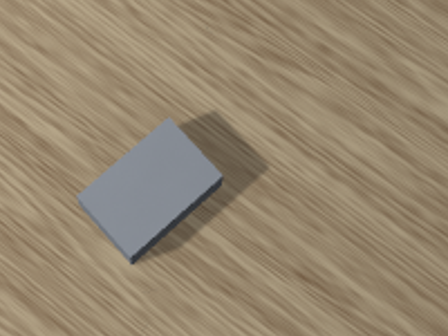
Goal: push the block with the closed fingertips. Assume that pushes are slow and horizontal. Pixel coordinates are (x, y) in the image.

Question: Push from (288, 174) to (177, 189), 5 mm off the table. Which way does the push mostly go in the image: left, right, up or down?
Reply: left

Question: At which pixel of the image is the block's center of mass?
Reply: (150, 190)

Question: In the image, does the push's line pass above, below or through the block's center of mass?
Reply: Through it

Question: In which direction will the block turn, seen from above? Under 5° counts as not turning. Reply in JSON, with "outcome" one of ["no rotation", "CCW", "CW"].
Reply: {"outcome": "no rotation"}
